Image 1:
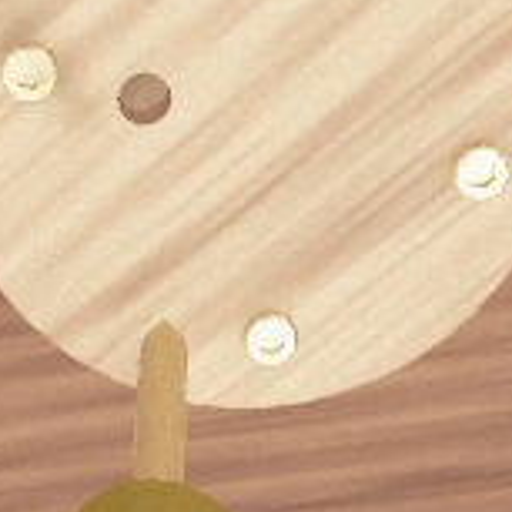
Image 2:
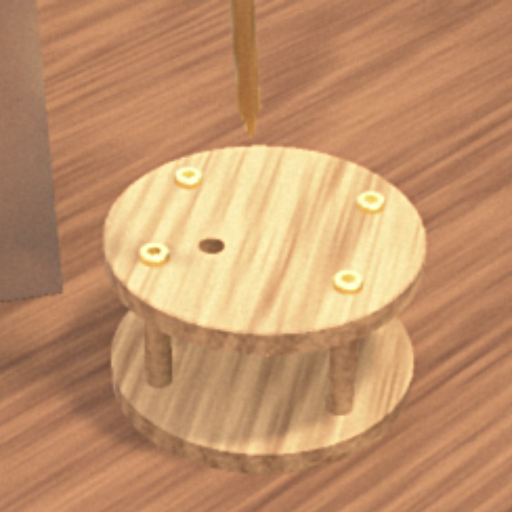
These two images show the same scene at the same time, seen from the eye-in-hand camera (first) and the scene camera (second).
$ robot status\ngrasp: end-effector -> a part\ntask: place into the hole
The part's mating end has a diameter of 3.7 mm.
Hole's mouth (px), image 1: (144, 99)
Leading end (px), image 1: (165, 322)
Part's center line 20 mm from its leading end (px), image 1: (159, 424)
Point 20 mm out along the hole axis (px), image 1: (157, 170)
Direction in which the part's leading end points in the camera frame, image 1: [0.03, -0.47, 0.88]
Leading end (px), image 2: (251, 138)
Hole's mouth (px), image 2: (211, 245)
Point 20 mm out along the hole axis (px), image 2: (210, 146)
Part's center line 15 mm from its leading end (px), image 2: (245, 54)
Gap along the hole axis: 26.7 mm
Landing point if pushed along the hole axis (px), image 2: (249, 274)
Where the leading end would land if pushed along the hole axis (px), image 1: (148, 211)

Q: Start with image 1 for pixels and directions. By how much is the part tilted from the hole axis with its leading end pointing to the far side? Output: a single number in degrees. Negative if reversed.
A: +2

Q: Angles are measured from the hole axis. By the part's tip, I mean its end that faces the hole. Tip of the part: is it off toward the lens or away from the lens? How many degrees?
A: Away from the lens, 2°

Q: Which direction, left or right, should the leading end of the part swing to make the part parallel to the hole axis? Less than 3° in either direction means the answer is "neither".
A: Left

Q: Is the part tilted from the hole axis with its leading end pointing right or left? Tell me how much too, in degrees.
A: 4° right

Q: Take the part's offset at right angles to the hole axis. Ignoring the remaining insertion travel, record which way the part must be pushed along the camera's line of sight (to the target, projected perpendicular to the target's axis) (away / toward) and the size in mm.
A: Toward, 10.5 mm

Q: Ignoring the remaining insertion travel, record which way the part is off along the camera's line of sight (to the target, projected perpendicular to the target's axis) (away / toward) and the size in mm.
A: Away, 10.5 mm

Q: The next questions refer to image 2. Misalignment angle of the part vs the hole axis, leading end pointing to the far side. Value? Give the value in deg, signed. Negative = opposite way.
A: +2
